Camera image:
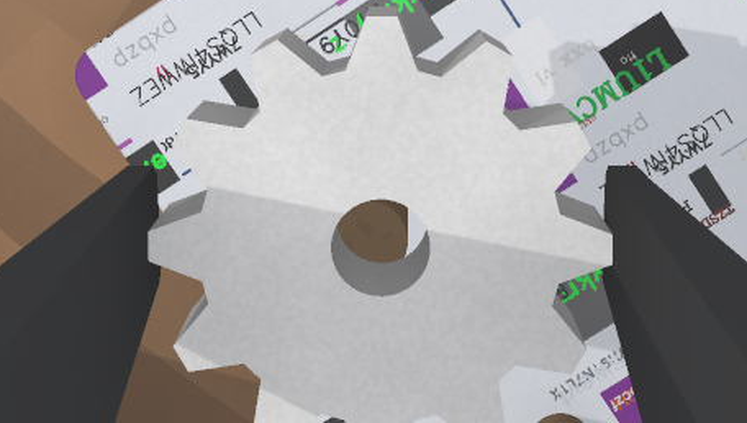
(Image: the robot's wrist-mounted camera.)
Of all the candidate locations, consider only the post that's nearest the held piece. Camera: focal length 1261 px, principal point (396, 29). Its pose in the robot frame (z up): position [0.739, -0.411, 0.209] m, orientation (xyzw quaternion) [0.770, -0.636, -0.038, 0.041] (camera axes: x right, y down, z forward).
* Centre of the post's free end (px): (366, 241)
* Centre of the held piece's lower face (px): (381, 218)
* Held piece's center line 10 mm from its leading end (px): (381, 239)
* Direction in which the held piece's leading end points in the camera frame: [0.00, -0.10, 0.99]
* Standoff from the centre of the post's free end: 2 mm
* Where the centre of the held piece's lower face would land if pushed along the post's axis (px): (382, 215)
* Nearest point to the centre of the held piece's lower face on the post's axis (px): (365, 245)
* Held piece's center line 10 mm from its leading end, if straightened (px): (380, 240)

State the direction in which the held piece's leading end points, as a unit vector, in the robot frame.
[-0.01, 0.00, -1.00]

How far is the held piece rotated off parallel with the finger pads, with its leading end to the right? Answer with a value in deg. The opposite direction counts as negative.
0

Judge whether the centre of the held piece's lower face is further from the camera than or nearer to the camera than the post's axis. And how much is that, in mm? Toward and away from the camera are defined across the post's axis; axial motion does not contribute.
4 mm nearer

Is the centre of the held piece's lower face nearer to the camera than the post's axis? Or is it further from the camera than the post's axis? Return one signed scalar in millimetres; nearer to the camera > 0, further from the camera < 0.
+4

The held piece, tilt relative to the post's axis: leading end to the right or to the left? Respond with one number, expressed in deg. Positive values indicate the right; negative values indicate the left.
0

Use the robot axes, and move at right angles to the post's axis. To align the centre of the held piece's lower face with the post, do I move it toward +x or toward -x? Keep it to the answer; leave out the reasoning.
-x

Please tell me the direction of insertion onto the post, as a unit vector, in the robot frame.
[0.00, 0.00, -1.00]

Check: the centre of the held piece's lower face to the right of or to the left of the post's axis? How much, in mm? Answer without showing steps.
2 mm right

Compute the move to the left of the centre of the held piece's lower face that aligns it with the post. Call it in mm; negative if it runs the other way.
+2
